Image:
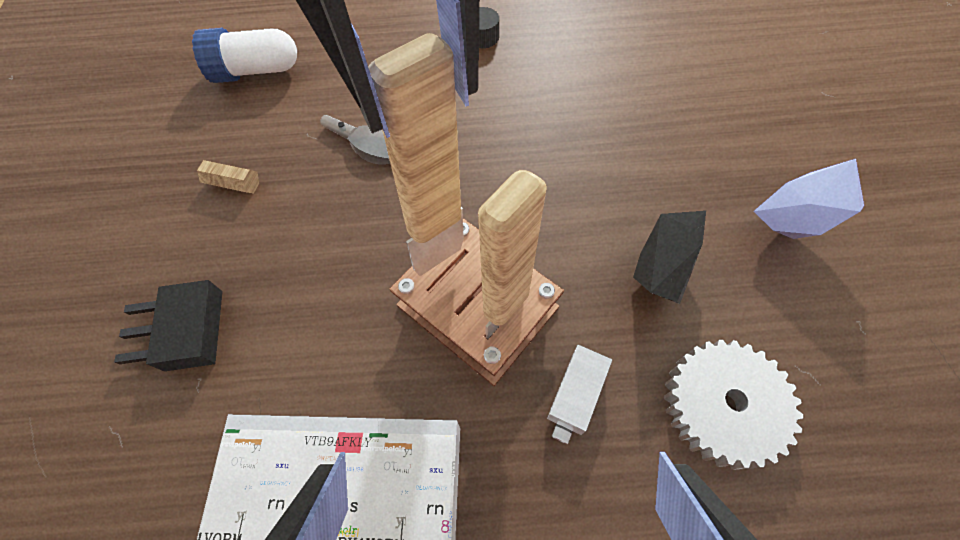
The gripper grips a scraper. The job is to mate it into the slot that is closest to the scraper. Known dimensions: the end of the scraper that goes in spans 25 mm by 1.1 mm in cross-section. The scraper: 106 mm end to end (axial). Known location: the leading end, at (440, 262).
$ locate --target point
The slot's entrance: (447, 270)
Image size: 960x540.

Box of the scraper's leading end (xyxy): [420, 249, 460, 276]
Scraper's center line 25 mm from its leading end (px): (435, 232)
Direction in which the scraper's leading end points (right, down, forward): [-0.01, 0.45, 0.89]
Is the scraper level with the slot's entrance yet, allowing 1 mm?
No
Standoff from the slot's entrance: 9 mm
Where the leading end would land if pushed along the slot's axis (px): (442, 271)
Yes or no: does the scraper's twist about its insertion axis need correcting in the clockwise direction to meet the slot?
No
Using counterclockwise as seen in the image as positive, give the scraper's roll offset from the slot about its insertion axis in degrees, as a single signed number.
-12
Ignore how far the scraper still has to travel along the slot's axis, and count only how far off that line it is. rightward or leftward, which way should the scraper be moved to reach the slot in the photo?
rightward
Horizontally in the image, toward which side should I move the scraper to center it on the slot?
The right.
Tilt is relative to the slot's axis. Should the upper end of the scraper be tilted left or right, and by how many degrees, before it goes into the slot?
Left, 2 degrees
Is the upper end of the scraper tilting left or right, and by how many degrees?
Right, 2 degrees
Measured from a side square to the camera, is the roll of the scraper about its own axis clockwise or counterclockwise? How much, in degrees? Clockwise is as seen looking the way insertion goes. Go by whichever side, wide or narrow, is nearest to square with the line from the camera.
28° counterclockwise
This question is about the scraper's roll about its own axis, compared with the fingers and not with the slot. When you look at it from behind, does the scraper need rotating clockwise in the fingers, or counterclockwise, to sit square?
clockwise
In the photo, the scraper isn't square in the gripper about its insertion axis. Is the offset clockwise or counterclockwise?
Counterclockwise
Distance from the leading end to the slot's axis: 2 mm
